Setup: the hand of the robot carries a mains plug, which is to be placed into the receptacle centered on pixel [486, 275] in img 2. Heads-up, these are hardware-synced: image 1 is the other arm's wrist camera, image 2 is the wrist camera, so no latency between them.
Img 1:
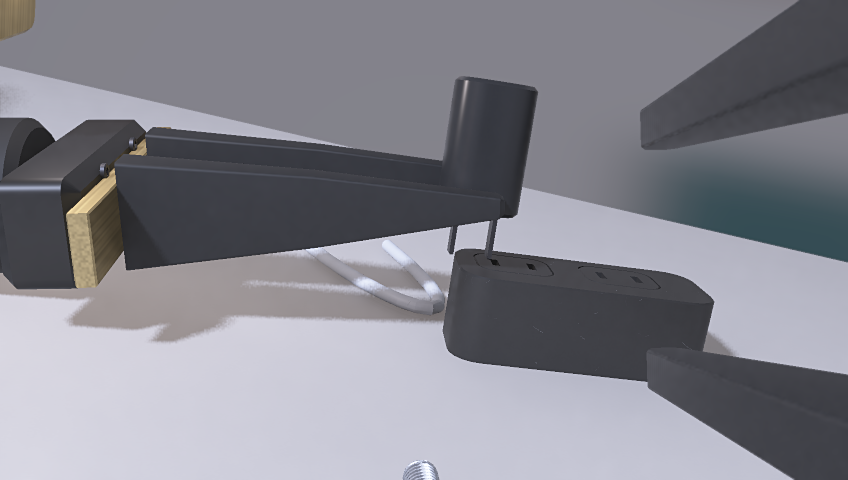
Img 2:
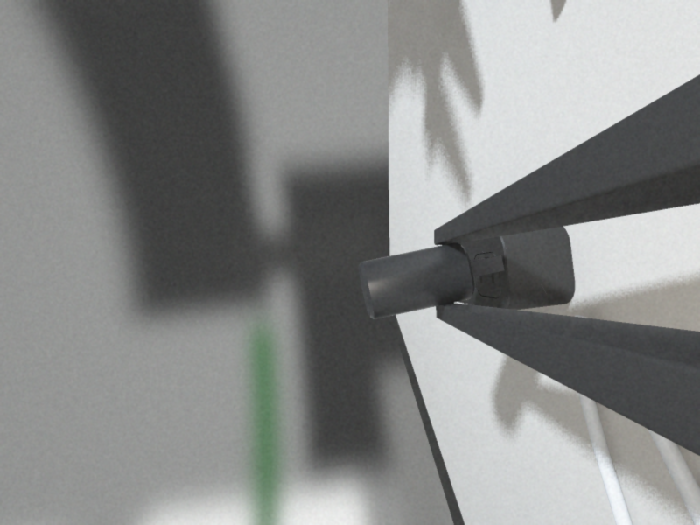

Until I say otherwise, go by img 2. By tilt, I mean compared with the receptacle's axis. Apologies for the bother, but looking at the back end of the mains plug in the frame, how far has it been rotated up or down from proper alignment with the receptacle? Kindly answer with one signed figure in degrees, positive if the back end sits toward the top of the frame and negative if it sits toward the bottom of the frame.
-5°
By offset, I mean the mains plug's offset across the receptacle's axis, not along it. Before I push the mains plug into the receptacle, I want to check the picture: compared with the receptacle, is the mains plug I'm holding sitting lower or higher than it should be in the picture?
higher
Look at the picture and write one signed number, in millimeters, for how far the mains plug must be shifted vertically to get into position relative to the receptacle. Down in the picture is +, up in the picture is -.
+4.8 mm
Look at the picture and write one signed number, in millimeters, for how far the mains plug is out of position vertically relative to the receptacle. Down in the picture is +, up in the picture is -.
-4.8 mm
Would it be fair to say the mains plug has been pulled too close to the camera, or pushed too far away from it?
pulled
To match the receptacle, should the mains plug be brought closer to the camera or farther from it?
Farther
